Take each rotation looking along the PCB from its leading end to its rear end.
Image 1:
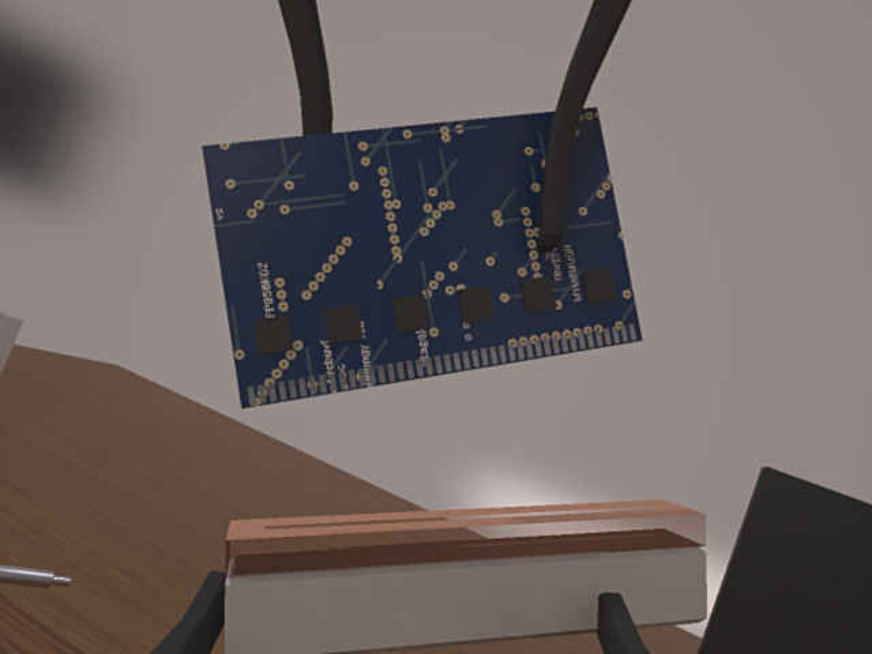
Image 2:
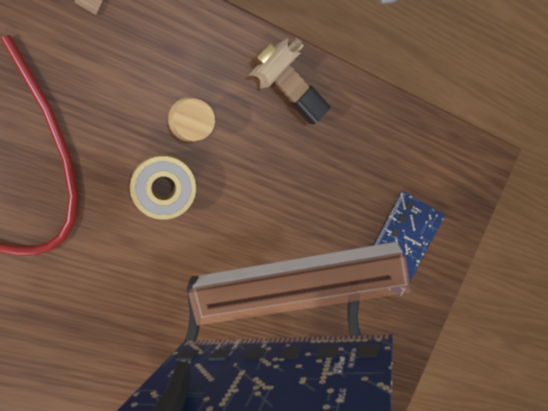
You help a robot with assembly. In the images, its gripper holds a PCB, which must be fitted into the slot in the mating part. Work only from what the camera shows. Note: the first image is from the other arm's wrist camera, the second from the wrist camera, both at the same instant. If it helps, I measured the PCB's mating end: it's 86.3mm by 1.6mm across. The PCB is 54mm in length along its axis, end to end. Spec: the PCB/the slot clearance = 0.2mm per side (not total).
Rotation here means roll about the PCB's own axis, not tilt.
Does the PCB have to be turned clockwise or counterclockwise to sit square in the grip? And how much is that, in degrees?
counterclockwise, 14°

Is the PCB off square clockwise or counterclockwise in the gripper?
clockwise
